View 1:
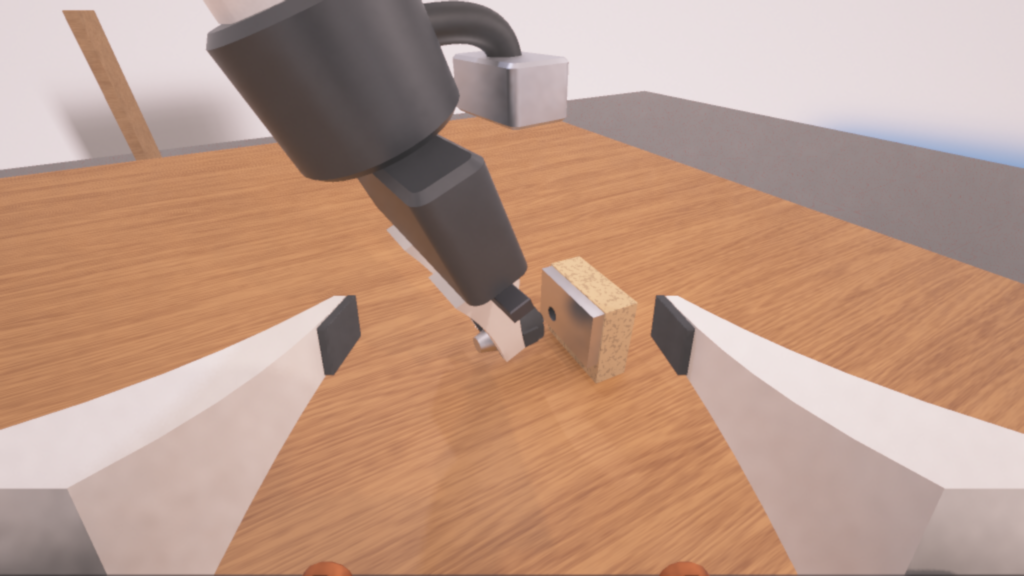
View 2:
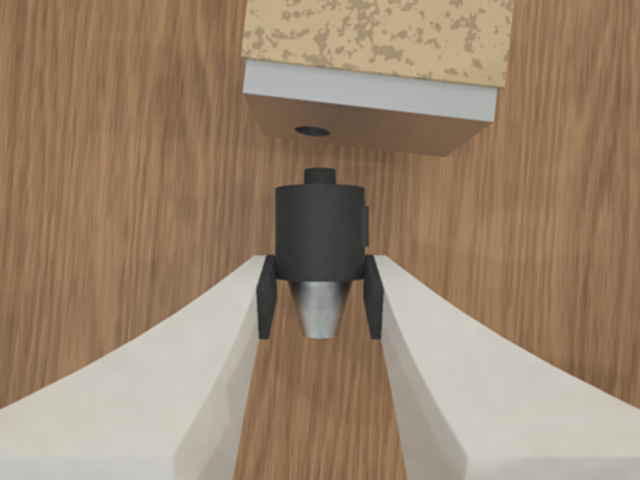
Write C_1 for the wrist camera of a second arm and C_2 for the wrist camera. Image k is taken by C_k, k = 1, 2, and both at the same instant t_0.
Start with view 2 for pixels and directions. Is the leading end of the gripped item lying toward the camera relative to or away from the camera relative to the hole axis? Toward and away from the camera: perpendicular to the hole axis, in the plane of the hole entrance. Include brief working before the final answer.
View 2: tip at (320, 169), hole at (312, 131)
View 1: tip at (539, 317), hole at (552, 313)
Let g be the gap along the axis, d the offset away from view 2's camera, and s the offset to the right in view 2
s ≈ 3.3 mm
In view 2 it looks 9.6 mm out along the axis: 0.97 g + 0.26 d = 9.6
In view 1 it looks -0.1 mm across the axis (down is positive): 0.72 d + 0.7 s = -0.1
Solving: g = 10.8 mm, d = -3.3 mm
Answer: toward
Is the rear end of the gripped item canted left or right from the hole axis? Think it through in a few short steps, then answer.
Tip at (320, 169)
30 mm back along its center line: (320, 282)
If it were straight, that would be at (306, 281)
The difference has a component of 13.1 px right
At about 3.75 px/mm, that's 13.1 / 3.75 = 3.5 mm
Its rear end leans asin(3.5 / 30) = 7° that way, so its tip points left
Answer: right
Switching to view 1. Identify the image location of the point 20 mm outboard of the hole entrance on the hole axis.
(524, 322)
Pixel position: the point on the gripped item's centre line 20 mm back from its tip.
(512, 329)
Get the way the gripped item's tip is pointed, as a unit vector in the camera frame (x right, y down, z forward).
[0.85, -0.32, 0.42]
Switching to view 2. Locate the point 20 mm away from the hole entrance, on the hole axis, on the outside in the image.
(303, 203)
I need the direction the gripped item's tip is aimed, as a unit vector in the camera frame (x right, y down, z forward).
[0.00, -1.00, -0.01]
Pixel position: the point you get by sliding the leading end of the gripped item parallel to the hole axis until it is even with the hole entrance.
(324, 129)
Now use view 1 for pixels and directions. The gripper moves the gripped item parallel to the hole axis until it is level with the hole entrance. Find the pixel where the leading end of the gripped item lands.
(555, 312)
